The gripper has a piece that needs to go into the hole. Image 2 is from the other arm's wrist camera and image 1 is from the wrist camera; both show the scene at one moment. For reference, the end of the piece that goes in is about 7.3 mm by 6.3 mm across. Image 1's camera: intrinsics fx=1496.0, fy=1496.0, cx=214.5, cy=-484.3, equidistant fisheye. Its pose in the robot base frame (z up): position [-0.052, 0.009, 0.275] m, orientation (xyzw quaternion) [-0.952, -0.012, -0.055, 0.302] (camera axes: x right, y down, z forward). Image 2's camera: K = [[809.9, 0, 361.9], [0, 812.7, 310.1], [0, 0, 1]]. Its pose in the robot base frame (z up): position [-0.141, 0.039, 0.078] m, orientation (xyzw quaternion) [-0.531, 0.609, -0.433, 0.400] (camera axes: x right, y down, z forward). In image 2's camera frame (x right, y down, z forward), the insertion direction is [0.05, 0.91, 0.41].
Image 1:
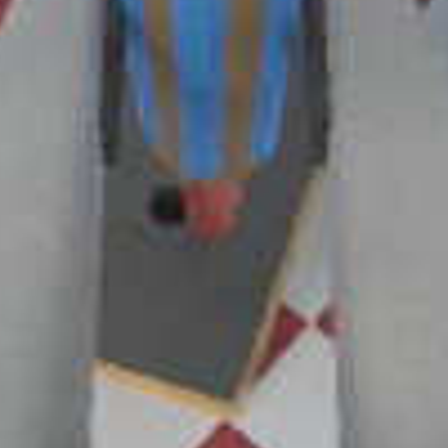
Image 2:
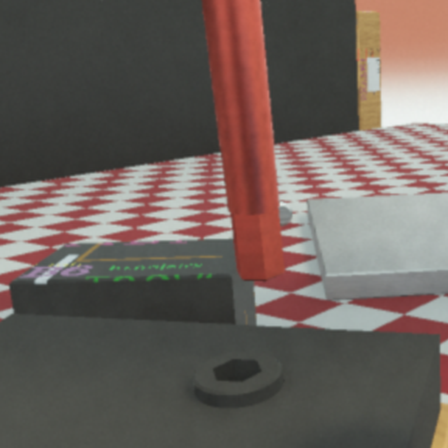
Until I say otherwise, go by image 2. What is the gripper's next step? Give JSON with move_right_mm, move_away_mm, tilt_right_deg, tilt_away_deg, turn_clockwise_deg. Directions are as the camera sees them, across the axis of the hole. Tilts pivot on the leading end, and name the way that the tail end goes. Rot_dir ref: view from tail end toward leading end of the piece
{"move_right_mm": -5.0, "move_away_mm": -6.4, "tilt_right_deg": 0, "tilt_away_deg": 0, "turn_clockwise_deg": 1}
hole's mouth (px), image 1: [168, 205]
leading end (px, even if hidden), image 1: [211, 220]
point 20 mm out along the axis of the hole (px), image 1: [165, 180]
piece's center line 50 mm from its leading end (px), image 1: [212, 147]
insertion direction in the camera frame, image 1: [0.00, 0.61, 0.80]
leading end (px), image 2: [261, 274]
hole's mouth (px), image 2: [237, 370]
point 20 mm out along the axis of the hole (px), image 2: [219, 237]
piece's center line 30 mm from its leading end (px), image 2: [237, 58]
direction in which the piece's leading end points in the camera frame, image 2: [0.05, 0.91, 0.41]
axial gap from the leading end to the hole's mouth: 11.7 mm
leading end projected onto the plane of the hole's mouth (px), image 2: [269, 346]
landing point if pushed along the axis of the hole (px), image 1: [211, 233]
